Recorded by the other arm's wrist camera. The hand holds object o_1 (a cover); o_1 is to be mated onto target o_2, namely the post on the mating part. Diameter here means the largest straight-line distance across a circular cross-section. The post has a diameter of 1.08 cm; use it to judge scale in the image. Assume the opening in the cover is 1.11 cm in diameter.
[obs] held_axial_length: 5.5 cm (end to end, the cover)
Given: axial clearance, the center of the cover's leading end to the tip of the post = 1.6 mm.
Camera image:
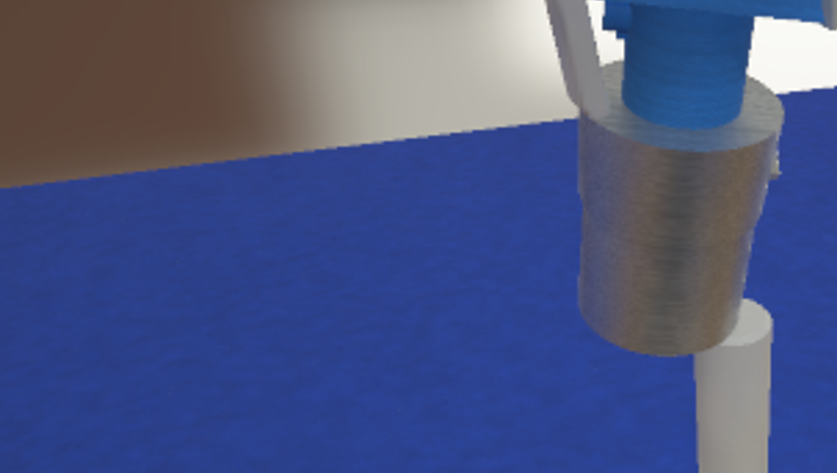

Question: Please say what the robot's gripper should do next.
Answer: Swing the cover's rear end 8 deg left, pivoting on its leading end. Shift the cover 10.0 mm right and 0.6 mm towards the camera. Then push it straight on.
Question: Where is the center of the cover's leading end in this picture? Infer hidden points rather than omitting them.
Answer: (659, 306)
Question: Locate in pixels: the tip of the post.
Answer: (732, 316)
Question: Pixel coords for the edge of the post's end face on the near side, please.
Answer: (734, 336)
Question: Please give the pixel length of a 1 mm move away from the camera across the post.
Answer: 4.4
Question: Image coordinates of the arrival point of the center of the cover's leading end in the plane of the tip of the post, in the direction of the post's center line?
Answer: (659, 315)
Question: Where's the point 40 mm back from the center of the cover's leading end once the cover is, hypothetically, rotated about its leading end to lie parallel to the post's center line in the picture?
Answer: (641, 13)
